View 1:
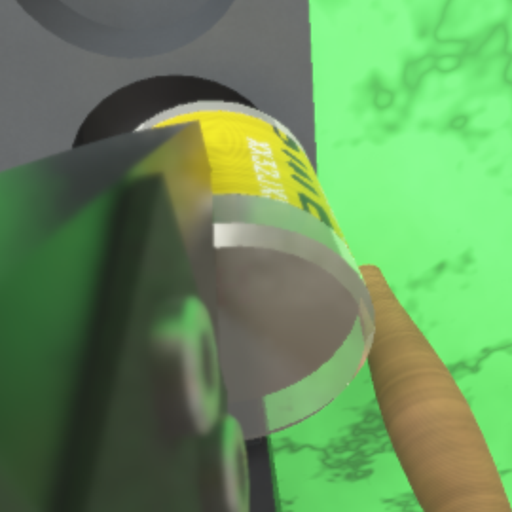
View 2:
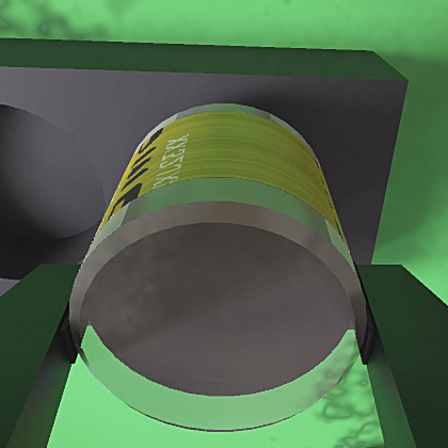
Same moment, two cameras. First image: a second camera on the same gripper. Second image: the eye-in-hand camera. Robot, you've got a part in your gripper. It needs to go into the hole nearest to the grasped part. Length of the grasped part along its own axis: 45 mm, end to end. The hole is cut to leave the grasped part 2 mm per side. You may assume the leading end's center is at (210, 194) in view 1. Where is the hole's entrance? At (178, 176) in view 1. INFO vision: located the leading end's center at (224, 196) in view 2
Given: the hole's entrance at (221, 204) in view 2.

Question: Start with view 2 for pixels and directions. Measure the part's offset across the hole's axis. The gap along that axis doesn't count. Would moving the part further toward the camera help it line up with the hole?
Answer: No
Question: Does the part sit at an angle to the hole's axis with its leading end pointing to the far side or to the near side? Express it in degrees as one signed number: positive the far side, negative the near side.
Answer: 0
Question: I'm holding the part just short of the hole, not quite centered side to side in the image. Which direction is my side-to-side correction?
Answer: Leftward.
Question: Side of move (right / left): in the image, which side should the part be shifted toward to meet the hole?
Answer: Left
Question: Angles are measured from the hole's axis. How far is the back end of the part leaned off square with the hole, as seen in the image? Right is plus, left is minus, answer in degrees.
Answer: -2°
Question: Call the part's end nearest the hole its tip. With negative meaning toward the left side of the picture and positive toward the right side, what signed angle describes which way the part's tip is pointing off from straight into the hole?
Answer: +2°
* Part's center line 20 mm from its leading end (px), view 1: (216, 252)
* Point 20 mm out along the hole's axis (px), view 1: (178, 230)
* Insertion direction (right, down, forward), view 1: [-0.08, -0.56, 0.82]
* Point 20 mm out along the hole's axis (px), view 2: (221, 251)
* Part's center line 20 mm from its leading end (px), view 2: (222, 246)
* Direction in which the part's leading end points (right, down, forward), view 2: [0.01, -0.48, 0.88]
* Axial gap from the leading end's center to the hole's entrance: 8.5 mm
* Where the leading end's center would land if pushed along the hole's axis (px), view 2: (224, 179)
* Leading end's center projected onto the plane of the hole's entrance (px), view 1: (208, 174)
